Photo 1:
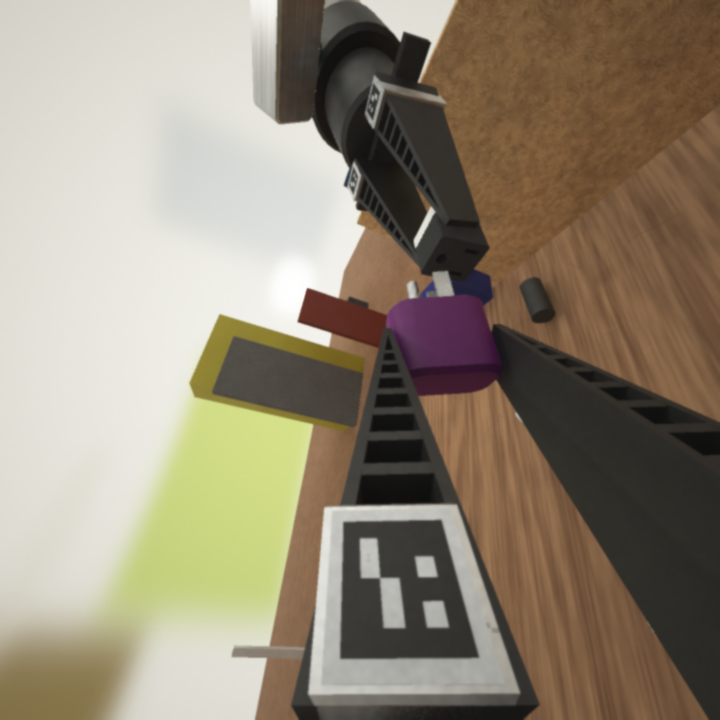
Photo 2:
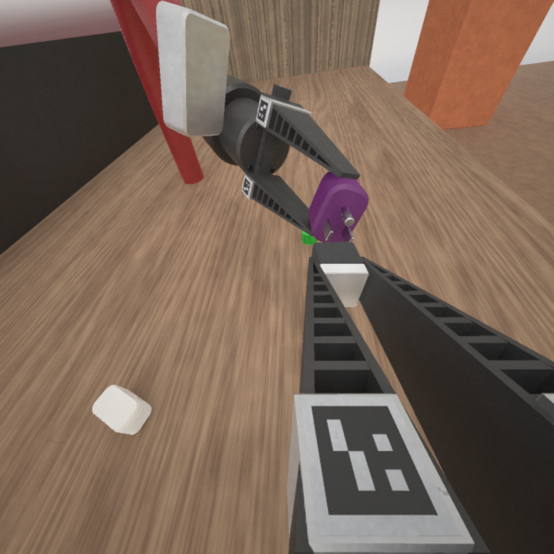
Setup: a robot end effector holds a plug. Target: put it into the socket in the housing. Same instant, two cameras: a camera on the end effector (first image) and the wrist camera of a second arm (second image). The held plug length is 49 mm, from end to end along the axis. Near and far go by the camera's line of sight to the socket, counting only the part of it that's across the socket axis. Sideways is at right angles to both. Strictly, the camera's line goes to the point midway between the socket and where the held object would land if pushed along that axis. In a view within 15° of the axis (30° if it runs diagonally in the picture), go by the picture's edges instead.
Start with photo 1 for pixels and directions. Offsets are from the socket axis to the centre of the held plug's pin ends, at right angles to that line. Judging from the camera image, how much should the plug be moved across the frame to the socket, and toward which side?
14.3 mm toward the right

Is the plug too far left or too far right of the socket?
left

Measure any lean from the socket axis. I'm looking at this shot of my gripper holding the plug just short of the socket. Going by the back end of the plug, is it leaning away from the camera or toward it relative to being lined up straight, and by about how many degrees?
Away from the camera, 5°

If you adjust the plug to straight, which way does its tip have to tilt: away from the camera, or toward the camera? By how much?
Away from the camera, 5 degrees

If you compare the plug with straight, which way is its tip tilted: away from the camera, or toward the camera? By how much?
Toward the camera, 5 degrees

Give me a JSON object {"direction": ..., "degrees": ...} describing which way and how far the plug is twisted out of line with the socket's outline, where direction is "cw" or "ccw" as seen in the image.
{"direction": "ccw", "degrees": 16}

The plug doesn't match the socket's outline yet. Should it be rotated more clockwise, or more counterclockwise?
It should be rotated more clockwise.
